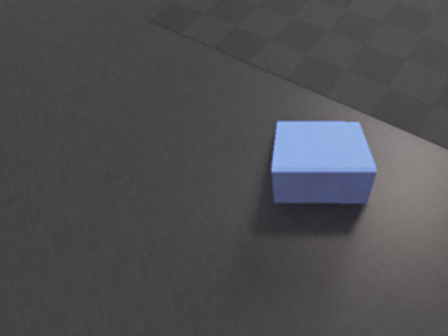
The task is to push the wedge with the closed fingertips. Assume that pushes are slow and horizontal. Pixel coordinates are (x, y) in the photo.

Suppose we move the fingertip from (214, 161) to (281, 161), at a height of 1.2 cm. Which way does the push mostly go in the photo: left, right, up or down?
right

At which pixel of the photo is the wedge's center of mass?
(320, 161)

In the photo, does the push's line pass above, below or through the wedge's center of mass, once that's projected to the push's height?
Through it

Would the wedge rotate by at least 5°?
No.
